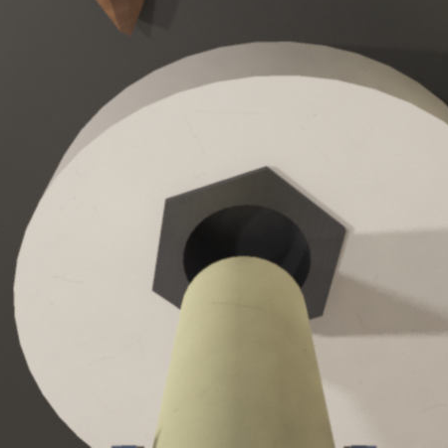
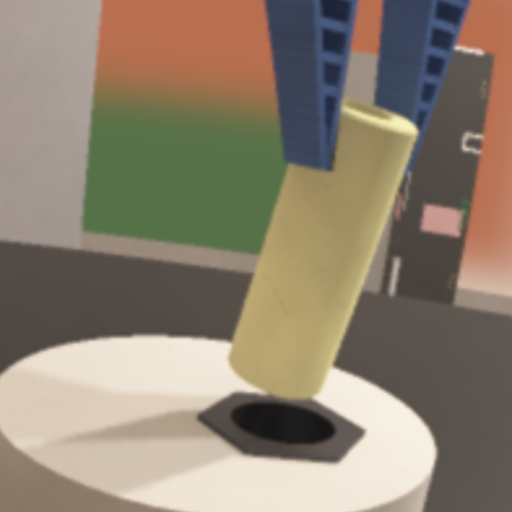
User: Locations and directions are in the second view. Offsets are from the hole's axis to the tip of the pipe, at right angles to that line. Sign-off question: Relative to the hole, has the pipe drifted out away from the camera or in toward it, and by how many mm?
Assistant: Out away from the camera, 5 mm

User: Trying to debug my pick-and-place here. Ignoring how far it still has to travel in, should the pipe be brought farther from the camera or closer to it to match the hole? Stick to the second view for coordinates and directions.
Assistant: Closer

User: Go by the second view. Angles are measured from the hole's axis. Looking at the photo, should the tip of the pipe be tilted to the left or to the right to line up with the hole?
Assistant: To the right.

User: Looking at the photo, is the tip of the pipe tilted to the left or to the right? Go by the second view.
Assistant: To the left.

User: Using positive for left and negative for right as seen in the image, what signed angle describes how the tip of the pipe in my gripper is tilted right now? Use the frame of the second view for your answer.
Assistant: 10°

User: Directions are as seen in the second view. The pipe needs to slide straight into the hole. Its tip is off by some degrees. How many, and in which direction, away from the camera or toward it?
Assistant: 8 degrees, away from the camera.

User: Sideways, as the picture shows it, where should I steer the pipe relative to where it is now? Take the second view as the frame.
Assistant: Further right
